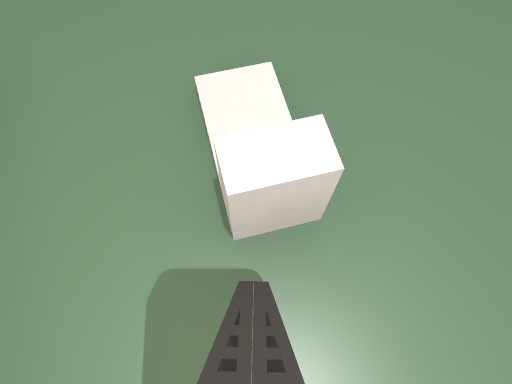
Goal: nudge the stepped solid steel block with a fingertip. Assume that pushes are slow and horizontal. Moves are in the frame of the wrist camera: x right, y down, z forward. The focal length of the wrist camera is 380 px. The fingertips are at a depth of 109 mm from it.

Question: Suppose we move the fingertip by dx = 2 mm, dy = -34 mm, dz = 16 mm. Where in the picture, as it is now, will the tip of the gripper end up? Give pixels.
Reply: (261, 173)

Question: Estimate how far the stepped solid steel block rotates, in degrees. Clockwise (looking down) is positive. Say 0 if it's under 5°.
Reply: 0
